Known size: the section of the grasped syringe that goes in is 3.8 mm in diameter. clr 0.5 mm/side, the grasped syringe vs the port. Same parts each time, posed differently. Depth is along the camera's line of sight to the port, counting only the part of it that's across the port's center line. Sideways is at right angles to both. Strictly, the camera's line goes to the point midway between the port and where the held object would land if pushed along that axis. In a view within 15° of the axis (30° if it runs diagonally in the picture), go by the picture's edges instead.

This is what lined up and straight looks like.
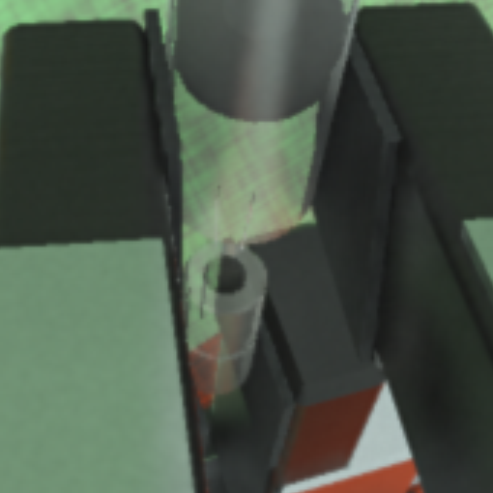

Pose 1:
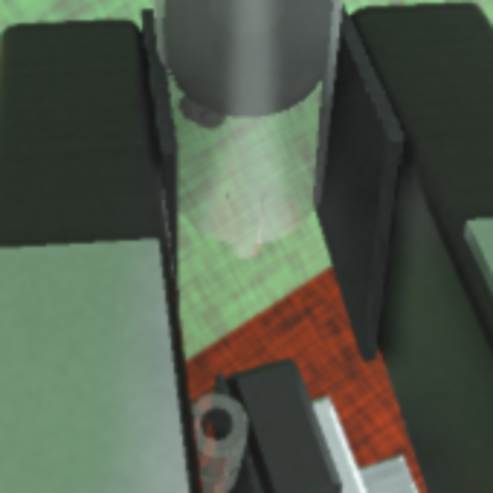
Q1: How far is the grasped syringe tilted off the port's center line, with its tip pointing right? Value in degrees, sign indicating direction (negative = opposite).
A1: 5

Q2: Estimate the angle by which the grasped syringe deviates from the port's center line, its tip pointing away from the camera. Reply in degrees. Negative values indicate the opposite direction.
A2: -3

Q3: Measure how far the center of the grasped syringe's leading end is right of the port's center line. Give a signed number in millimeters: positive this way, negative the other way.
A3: 0

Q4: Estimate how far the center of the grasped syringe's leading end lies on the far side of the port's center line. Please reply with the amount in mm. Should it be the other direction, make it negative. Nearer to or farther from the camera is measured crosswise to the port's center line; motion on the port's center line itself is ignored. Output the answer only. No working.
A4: 0
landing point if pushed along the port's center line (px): (214, 422)
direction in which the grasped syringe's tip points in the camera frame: [0.06, 0.63, 0.77]

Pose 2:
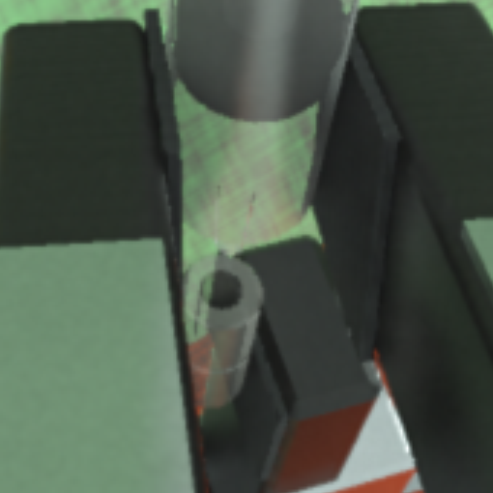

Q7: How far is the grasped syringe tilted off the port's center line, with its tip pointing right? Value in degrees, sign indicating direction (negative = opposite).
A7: 1

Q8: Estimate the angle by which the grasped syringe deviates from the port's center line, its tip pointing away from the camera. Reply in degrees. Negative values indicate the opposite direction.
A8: 0

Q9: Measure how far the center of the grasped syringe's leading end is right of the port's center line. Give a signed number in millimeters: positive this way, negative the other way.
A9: 0

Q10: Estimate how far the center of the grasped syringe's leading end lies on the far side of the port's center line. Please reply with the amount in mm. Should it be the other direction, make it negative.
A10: 1
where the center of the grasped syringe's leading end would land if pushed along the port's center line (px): (223, 279)
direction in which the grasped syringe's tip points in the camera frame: [-0.01, 0.62, 0.79]

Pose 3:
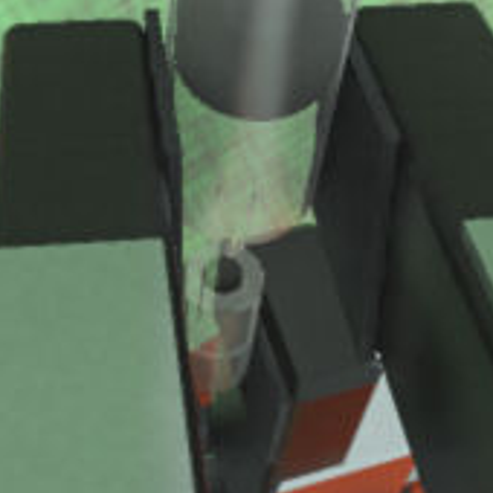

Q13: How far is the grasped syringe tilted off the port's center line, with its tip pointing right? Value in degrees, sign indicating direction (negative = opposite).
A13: 0

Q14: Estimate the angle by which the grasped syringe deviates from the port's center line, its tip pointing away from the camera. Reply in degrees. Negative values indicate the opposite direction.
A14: 0

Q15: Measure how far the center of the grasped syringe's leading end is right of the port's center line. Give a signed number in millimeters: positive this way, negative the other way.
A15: 0

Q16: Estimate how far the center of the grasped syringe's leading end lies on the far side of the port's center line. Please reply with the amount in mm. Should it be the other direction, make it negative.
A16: -2
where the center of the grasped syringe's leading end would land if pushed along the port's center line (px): (223, 288)
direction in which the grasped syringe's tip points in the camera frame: [-0.01, 0.62, 0.78]

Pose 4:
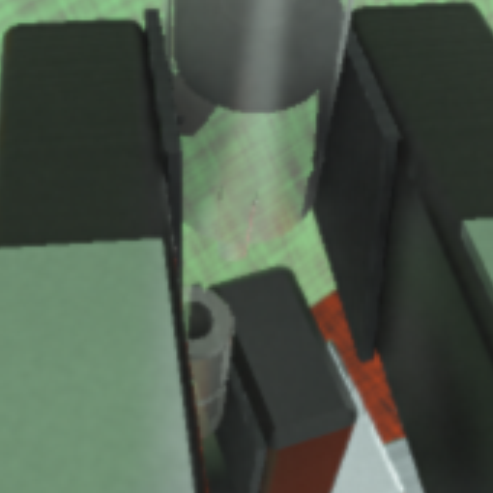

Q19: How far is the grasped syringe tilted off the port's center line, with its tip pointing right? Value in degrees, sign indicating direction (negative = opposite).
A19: 0

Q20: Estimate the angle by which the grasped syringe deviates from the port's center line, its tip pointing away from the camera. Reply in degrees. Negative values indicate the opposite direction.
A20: 0

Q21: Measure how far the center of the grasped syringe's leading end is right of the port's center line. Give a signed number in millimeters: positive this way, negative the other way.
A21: 4

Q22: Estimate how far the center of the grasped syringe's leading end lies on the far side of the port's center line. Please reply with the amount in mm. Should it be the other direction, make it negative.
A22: 2
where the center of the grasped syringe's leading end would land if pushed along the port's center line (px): (226, 304)
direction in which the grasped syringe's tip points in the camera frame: [0.00, 0.65, 0.76]

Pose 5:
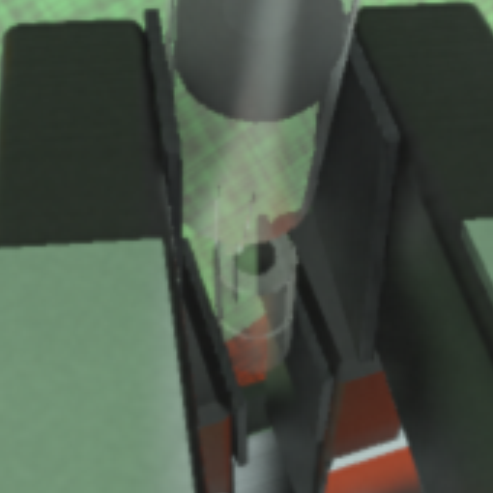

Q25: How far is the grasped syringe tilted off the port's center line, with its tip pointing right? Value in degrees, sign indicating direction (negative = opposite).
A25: -4

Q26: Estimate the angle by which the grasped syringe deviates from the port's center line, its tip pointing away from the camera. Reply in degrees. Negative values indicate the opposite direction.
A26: -2

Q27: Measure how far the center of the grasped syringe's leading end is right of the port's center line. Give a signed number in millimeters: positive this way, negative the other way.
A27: -3

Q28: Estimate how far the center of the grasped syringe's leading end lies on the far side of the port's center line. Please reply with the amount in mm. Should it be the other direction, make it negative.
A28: -1
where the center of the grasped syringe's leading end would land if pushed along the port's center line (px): (230, 267)
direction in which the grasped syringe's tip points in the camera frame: [-0.01, 0.62, 0.79]

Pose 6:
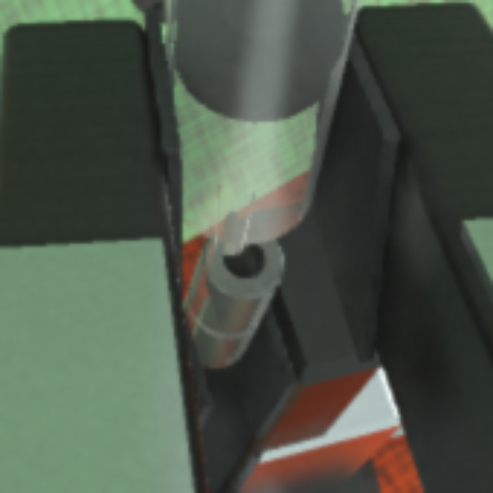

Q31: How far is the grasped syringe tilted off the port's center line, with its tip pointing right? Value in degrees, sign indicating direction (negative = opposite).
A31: 7

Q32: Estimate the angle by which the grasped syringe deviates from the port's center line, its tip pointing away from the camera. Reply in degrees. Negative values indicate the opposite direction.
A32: -2

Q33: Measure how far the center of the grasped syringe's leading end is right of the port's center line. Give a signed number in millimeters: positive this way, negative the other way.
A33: -2

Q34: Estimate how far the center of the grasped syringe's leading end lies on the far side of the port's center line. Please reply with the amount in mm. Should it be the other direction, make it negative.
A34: -2
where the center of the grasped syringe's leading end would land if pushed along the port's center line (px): (220, 265)
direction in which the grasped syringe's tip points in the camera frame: [-0.01, 0.62, 0.79]

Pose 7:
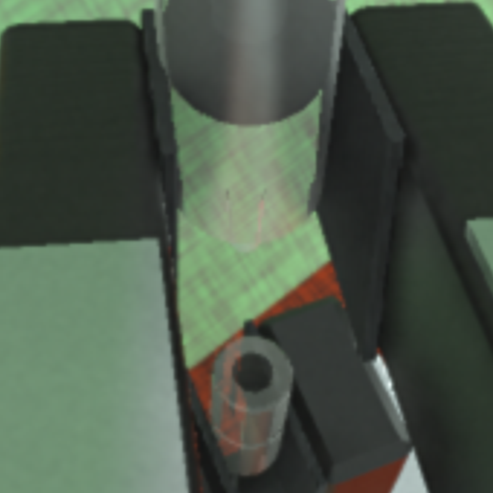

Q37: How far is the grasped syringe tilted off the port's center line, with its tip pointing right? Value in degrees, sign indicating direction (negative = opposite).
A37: 2

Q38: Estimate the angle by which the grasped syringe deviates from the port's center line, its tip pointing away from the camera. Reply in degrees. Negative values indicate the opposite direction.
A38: 0

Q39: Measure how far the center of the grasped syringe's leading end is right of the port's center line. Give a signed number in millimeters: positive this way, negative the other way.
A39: -2

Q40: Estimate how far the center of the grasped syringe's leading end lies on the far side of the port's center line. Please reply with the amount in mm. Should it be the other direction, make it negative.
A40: 7
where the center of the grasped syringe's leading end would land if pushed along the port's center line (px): (238, 316)
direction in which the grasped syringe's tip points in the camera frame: [0.06, 0.60, 0.80]
